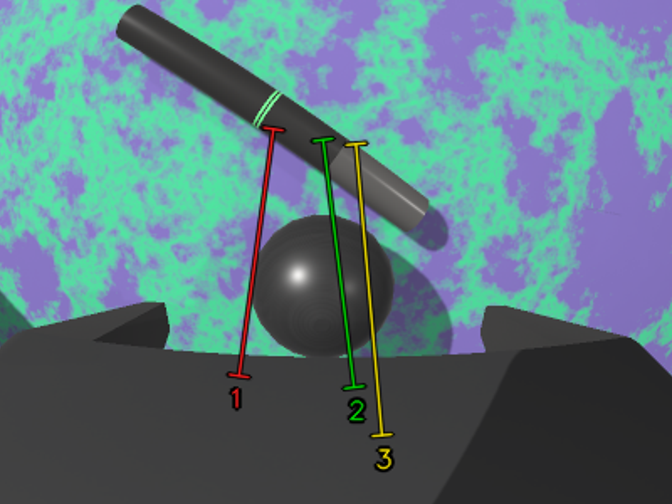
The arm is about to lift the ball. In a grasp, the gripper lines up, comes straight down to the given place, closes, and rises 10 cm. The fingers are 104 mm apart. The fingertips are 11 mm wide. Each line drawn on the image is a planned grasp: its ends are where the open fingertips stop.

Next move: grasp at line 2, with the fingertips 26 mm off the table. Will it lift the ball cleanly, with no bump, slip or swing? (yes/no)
yes
